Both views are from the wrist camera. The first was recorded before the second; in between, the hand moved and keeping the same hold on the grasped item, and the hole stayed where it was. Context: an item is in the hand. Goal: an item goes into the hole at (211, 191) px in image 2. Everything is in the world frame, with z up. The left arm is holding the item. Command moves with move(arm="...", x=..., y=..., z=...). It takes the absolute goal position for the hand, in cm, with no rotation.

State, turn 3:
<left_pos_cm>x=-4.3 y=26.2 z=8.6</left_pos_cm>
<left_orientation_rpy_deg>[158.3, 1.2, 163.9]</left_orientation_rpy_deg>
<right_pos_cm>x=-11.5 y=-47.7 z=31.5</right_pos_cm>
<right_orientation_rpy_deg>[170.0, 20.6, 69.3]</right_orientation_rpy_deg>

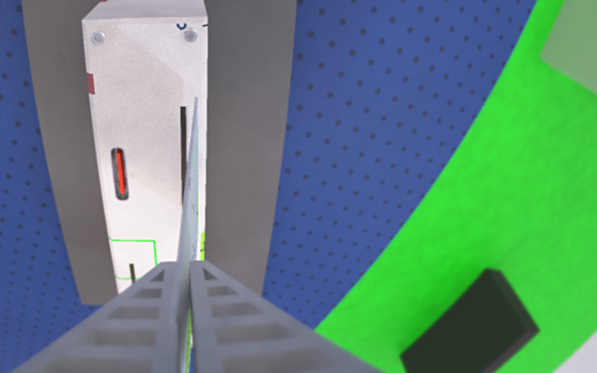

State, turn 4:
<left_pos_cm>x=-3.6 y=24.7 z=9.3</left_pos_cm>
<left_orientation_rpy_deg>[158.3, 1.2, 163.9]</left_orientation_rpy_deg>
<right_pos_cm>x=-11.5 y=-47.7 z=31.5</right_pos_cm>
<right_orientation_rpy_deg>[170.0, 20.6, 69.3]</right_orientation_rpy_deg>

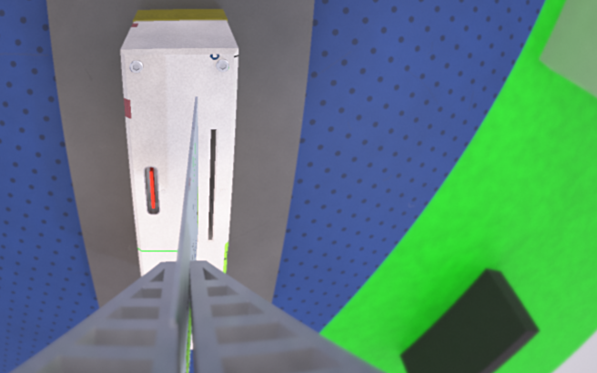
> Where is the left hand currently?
x=-3.6 y=24.7 z=9.3

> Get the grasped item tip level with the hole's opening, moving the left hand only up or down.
move(arm="left", x=-3.6, y=24.7, z=8.1)

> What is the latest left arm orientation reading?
[158.3, 1.2, 163.9]

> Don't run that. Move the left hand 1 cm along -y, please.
move(arm="left", x=-3.6, y=23.7, z=9.3)
